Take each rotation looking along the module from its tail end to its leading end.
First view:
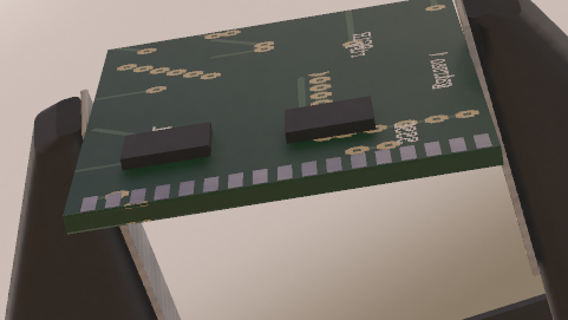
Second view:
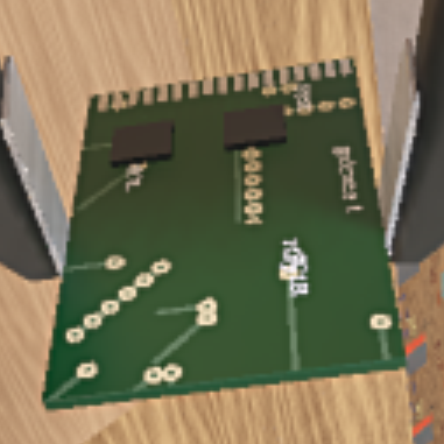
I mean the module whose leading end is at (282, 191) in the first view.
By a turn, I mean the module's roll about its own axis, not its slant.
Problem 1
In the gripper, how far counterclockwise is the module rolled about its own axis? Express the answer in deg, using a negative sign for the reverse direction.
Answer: 7
